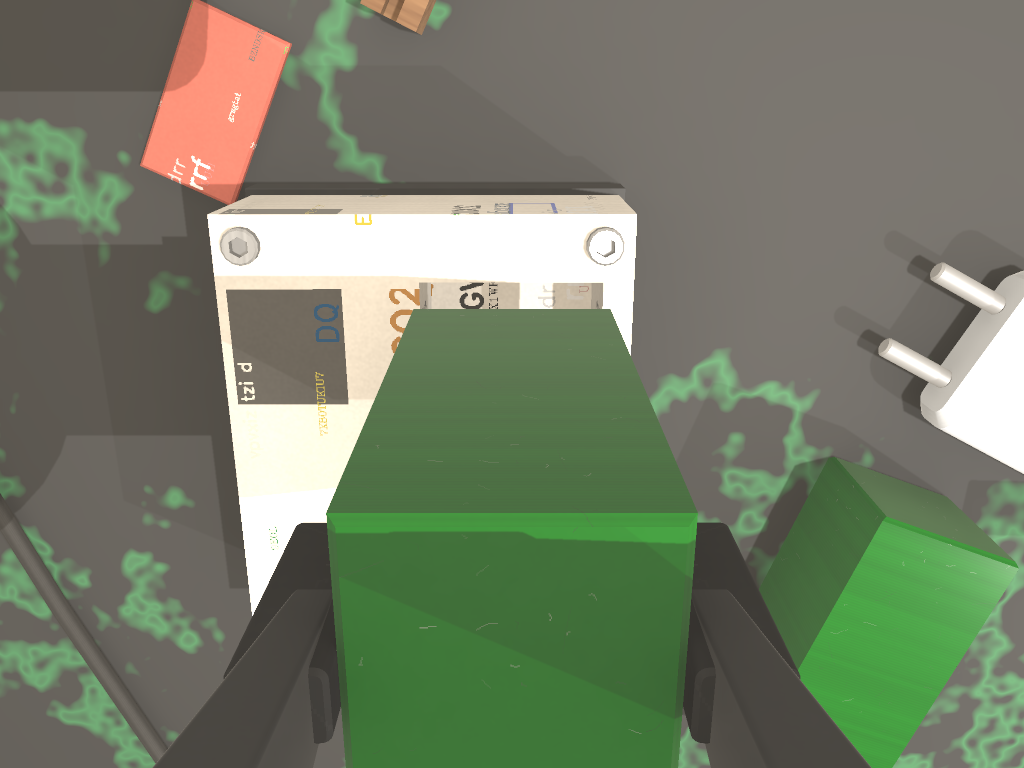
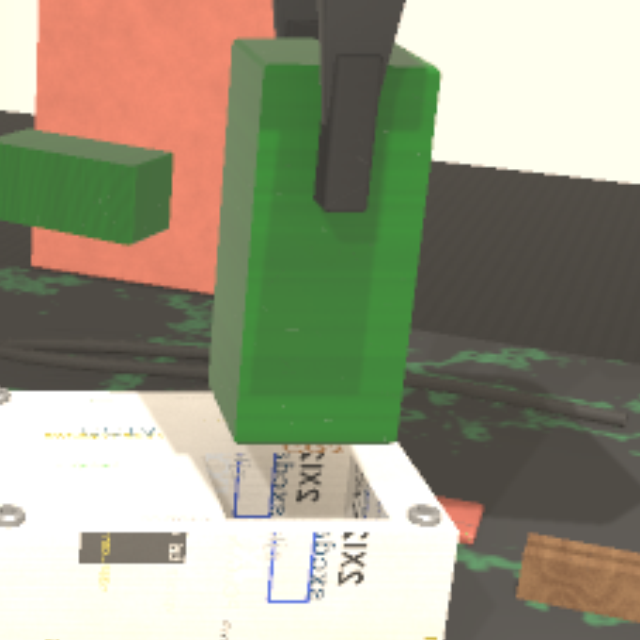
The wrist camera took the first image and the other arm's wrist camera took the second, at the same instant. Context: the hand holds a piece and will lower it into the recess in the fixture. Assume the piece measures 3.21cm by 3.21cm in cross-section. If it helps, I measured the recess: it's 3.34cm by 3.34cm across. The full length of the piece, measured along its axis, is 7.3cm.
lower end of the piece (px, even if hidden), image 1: [511, 399]
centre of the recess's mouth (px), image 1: [511, 370]
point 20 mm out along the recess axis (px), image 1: [511, 407]
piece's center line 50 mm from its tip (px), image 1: [511, 547]
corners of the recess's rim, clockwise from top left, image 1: [419, 282], [603, 282], [597, 452], [425, 452]
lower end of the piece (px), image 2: [297, 415]
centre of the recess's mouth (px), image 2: [291, 484]
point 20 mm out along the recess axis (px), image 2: [300, 395]
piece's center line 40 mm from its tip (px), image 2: [315, 224]
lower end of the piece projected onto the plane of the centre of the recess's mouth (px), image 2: [290, 485]
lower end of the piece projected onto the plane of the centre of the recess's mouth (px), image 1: [511, 370]
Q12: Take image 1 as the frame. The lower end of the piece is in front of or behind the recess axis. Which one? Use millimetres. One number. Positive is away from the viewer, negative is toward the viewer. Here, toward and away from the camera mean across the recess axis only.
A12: 0.2
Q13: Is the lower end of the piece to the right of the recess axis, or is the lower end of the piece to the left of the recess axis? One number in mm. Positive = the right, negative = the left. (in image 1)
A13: 0.1
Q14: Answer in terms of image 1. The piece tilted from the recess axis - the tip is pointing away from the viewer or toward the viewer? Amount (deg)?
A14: 0 degrees
